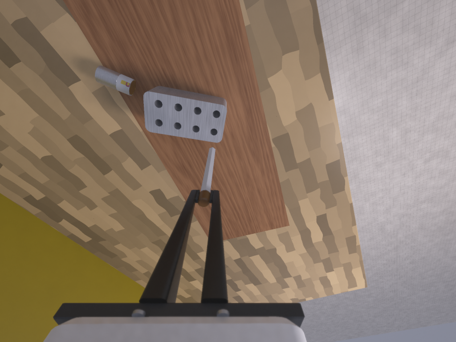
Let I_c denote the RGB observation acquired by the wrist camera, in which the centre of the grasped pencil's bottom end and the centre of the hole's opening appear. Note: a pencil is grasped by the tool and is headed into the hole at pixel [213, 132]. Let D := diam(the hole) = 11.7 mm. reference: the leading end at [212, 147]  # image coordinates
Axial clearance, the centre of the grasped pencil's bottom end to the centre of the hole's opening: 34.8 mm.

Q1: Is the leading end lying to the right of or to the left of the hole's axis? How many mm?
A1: Right, 1.4 mm
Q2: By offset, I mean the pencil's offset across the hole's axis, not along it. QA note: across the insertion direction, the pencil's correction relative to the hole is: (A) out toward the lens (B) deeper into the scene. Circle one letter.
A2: A
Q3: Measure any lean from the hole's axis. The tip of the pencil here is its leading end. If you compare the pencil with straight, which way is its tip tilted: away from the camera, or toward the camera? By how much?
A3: Away from the camera, 5 degrees
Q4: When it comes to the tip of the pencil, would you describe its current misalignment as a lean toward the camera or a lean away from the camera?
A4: Away
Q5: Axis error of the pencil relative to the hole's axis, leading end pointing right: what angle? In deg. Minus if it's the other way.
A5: 1
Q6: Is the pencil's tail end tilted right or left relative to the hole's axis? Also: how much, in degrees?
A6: Left, 1°
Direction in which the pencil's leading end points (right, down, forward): [-0.02, -0.46, 0.89]
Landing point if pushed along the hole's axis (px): [213, 138]
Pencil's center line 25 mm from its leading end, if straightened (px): [211, 154]
